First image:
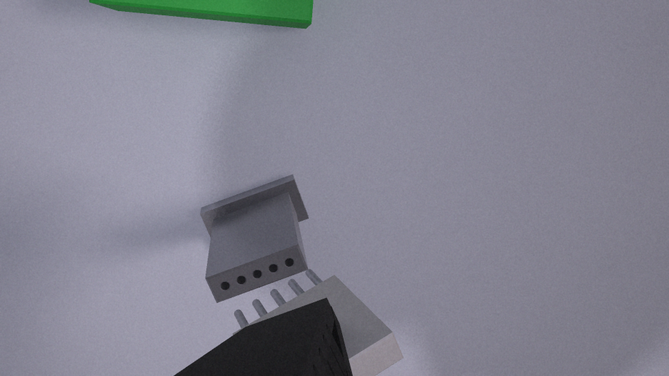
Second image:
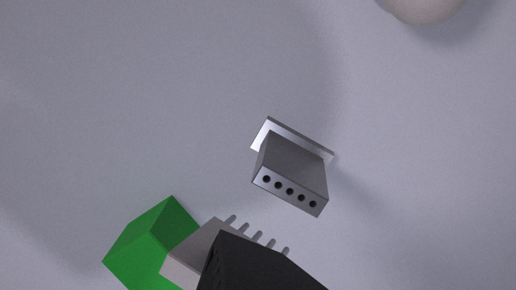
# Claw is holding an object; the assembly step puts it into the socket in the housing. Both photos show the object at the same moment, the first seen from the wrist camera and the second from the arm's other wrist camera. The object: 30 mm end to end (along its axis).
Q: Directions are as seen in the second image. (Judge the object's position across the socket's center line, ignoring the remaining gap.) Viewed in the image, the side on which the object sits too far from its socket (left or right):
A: Left
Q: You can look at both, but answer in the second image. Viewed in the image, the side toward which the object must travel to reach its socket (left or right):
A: Right
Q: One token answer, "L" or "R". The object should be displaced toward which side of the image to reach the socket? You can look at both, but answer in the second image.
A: R
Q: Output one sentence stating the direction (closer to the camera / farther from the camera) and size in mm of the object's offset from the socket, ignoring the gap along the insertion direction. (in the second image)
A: The object is 2.6 mm farther from the camera.
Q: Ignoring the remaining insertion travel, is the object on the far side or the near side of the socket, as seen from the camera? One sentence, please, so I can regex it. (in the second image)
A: It is on the far side.
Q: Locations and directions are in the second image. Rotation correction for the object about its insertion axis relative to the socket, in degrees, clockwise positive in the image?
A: +3
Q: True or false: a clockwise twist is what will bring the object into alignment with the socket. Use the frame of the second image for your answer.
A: True
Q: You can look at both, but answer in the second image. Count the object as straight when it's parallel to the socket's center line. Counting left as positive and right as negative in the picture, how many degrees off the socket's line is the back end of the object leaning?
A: 13°
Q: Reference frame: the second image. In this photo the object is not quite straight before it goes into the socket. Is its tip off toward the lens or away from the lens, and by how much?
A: Away from the lens, 7°
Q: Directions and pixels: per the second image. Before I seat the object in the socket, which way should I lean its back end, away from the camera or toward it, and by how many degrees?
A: Away from the camera, by 7 degrees.
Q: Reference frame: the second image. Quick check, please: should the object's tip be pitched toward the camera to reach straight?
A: Yes
